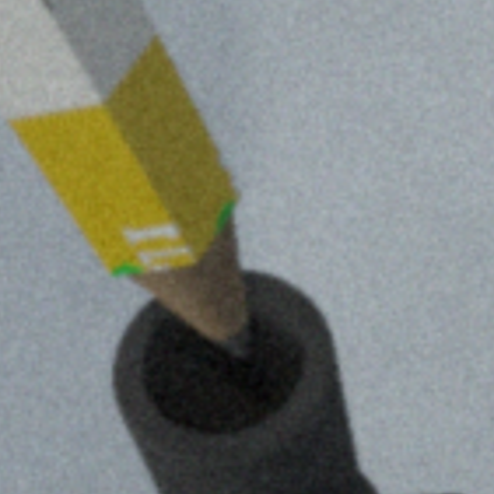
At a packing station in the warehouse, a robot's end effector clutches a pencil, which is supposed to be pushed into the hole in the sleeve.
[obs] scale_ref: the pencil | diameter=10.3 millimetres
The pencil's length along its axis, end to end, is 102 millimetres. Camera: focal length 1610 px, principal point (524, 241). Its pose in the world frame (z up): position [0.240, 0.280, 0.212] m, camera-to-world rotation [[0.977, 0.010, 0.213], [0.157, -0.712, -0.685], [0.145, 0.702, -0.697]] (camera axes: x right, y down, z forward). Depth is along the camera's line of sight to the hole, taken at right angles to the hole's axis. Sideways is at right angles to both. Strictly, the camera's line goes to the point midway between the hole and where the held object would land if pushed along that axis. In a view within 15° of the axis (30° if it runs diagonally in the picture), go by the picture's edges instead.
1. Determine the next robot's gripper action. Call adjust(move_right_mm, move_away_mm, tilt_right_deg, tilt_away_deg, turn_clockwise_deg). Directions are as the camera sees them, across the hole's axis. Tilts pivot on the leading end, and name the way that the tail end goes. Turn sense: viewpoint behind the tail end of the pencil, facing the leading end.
adjust(-1.5, 0.4, 8, -9, 0)
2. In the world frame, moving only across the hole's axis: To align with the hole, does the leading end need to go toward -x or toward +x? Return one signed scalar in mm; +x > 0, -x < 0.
-1.5
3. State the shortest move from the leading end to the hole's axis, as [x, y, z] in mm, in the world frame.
[-1.5, -0.3, -0.1]
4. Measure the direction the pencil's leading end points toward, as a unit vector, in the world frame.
[0.35, -0.93, -0.11]
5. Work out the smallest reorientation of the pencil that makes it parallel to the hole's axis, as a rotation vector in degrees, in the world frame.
[6, 3, -10]
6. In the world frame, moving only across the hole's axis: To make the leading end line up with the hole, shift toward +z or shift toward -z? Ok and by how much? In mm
-z, 0.1 mm
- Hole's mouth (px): (223, 361)
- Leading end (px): (243, 351)
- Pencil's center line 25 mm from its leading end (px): (99, 107)
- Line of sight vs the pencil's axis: 39°
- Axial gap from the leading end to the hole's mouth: 1.3 mm
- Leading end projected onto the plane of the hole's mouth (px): (246, 360)
